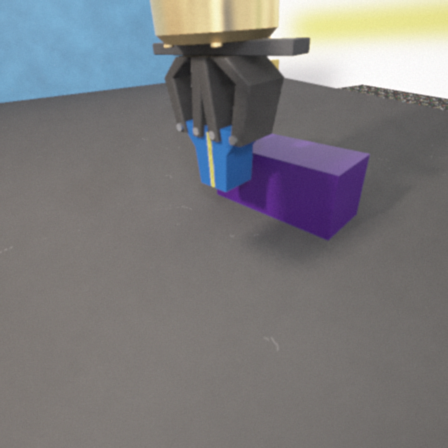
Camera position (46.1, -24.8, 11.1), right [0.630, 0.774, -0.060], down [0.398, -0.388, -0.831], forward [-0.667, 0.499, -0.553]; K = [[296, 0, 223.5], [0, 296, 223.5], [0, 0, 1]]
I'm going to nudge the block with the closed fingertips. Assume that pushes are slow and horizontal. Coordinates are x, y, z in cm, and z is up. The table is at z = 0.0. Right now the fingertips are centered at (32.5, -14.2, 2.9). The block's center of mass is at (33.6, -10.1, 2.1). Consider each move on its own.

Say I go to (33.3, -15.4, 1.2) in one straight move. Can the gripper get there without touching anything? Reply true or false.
true

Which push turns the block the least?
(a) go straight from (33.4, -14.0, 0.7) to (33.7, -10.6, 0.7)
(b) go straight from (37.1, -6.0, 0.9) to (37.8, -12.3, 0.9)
(a)

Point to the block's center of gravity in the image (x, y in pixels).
(282, 177)
